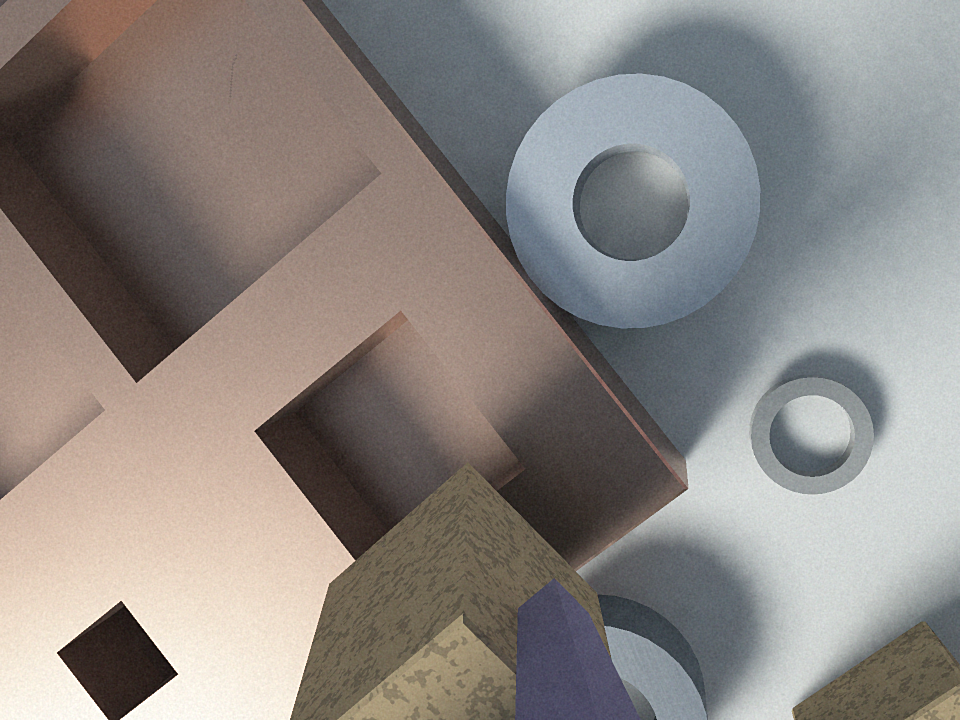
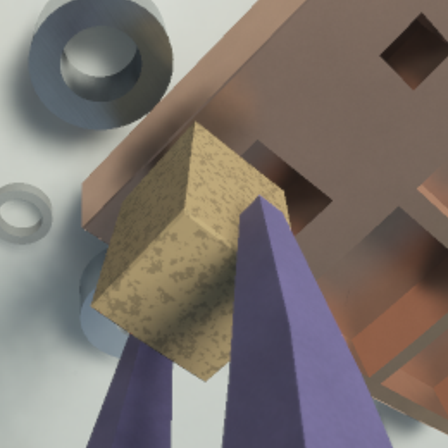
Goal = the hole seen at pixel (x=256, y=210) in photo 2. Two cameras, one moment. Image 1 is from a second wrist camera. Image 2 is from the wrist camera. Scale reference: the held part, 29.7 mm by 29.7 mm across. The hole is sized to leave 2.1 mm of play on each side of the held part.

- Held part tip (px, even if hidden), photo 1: (463, 586)
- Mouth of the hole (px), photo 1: (387, 449)
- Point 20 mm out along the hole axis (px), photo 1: (355, 473)
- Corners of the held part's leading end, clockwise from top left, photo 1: (335, 582), (467, 466), (590, 590), (459, 699)
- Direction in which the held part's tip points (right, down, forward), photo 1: [0.00, -0.26, 0.97]
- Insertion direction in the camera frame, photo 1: [0.16, -0.10, 0.98]
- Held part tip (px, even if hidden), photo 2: (202, 196)
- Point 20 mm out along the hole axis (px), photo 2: (272, 251)
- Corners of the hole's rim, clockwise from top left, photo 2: (175, 219), (257, 139), (333, 200), (254, 272)
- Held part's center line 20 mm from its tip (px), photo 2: (200, 233)
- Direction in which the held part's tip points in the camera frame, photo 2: [0.00, -0.26, 0.97]
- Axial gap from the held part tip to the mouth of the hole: 14.6 mm
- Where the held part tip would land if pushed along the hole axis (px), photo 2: (194, 167)
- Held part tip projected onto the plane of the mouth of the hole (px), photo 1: (478, 560)

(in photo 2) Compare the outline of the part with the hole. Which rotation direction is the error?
Counterclockwise

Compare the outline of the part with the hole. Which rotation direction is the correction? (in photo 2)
Clockwise

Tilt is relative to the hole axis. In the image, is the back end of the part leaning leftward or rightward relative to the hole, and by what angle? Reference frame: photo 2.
Leftward, 8°

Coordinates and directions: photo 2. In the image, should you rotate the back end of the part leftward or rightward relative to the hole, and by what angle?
Rightward, 8°

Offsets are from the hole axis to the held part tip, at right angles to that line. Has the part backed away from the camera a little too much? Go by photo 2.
No

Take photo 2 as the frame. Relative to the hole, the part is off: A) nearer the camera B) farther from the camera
A

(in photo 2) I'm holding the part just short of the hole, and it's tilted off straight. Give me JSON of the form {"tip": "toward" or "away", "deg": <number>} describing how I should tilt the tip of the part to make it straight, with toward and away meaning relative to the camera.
{"tip": "toward", "deg": 11}

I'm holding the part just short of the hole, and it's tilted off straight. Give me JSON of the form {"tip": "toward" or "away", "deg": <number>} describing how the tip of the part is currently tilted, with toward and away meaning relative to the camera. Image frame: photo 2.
{"tip": "away", "deg": 11}

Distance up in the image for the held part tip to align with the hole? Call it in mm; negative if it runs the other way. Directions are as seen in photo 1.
18.7
